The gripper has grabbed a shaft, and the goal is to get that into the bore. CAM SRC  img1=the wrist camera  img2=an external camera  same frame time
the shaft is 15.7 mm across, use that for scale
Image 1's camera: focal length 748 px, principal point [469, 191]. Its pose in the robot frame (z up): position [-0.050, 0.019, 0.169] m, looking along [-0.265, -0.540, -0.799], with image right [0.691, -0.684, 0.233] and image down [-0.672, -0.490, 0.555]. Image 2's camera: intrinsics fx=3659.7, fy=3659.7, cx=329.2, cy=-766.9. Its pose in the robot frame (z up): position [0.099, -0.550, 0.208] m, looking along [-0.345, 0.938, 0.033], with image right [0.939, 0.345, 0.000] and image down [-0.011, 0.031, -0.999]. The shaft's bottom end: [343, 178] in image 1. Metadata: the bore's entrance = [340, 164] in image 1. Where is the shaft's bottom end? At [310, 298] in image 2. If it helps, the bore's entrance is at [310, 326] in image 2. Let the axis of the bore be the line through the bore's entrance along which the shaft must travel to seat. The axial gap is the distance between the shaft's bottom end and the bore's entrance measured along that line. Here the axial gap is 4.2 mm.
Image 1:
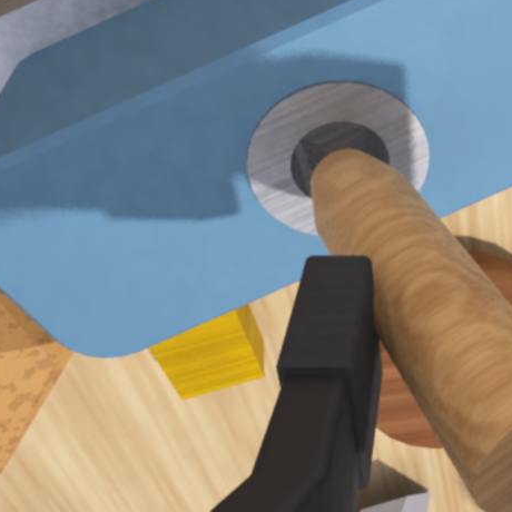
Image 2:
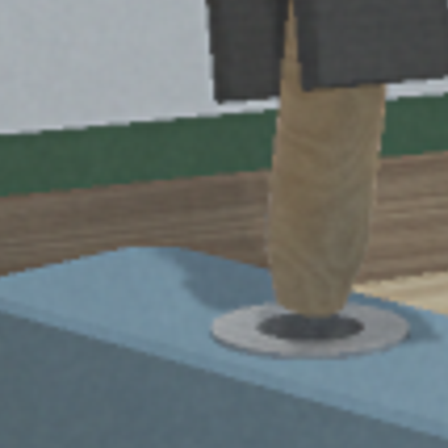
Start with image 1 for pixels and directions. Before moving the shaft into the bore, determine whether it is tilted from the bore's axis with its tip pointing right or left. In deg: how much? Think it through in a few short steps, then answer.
Tip at [343, 178]
50 mm back along its center line: [496, 398]
If it were straight, that would be at [389, 430]
The difference has a component of 112.7 px right
At about 9.12 px/mm, that's 112.7 / 9.12 = 12.4 mm
Its tail end leans asin(12.4 / 50) = 14° that way, so its tip points left
Answer: Left, 14°
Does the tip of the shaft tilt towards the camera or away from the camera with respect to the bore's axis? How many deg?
Towards, 1°
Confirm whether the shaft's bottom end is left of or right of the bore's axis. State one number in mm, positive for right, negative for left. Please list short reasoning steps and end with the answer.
Tip at [343, 178], bore at [340, 164]
Gap along the axis ≈ 4.2 mm
Pushed straight in, it lands at [340, 164]
Its miss has a component of 0.2 px right
Scale that way ≈ 6.13 px/mm
Offset = 0.2 / 6.13 = 0.0 mm
Answer: 0.0
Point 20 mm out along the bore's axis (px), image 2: [310, 192]
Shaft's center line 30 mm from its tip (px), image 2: [331, 112]
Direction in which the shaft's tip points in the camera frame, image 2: [-0.10, 0.98, 0.19]
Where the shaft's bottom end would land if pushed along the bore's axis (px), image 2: [310, 326]
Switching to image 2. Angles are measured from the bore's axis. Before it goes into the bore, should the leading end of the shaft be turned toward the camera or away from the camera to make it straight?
toward
